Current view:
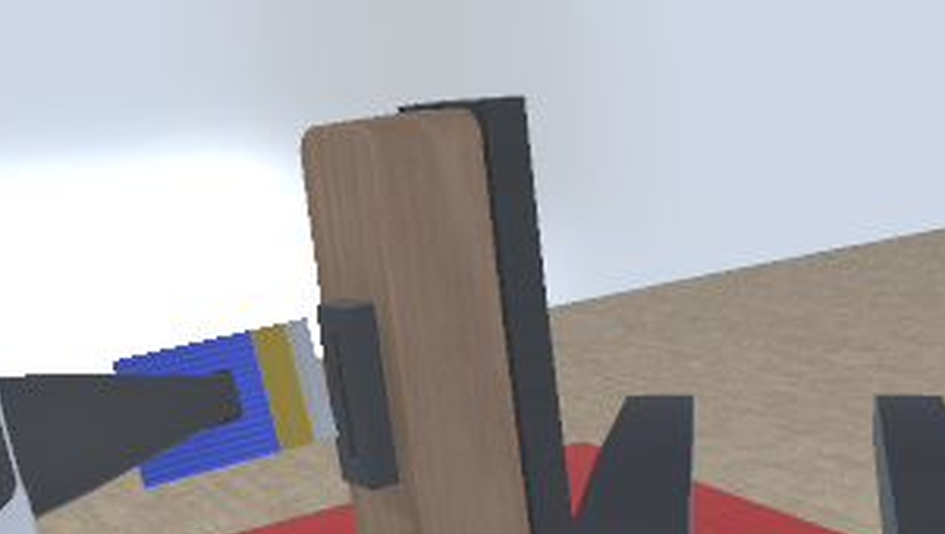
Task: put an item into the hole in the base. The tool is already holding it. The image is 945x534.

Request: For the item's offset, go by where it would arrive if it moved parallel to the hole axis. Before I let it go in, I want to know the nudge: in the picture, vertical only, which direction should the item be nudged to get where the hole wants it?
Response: Down

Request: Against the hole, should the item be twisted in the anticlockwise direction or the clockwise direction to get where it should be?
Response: clockwise

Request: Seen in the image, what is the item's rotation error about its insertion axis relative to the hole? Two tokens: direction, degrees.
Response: anticlockwise 16
